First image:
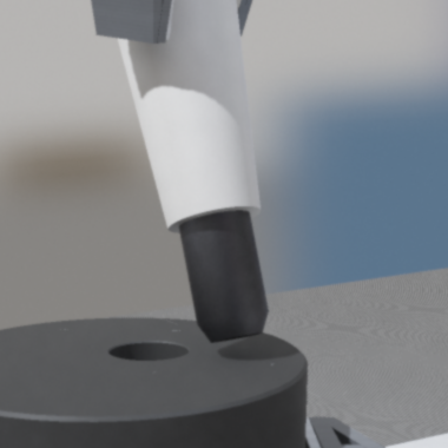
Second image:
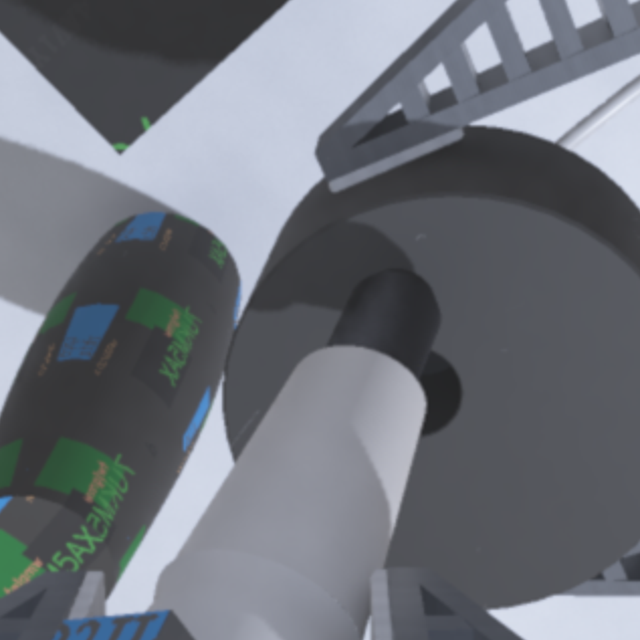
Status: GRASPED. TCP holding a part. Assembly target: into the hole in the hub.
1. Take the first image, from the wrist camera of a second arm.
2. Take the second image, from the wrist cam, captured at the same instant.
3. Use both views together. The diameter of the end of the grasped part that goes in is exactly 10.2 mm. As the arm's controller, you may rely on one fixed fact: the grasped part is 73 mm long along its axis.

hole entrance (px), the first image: [148, 350]
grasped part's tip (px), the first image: [236, 337]
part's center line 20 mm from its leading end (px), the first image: [210, 198]
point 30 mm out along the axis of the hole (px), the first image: [145, 137]
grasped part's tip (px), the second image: [402, 295]
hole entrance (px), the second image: [410, 392]
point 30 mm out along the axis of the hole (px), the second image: [386, 530]
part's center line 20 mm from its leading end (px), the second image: [348, 417]
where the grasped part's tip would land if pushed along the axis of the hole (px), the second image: [404, 285]
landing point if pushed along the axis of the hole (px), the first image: [236, 357]
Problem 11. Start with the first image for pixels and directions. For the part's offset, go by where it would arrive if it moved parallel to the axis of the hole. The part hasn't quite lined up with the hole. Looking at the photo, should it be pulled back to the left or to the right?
It should be pulled back to the left.
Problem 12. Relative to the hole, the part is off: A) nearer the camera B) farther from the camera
A
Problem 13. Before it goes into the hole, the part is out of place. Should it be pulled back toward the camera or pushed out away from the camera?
Pushed out
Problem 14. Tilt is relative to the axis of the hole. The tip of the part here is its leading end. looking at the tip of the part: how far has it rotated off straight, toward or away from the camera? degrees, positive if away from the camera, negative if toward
-16°
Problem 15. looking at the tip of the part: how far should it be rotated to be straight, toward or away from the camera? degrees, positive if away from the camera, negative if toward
+16°
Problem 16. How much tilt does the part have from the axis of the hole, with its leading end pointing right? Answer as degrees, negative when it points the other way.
10
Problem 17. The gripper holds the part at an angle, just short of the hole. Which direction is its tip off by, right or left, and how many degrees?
Right, 10 degrees
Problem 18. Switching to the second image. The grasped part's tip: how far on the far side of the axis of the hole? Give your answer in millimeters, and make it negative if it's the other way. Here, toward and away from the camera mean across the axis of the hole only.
-13
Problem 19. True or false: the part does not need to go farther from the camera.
False
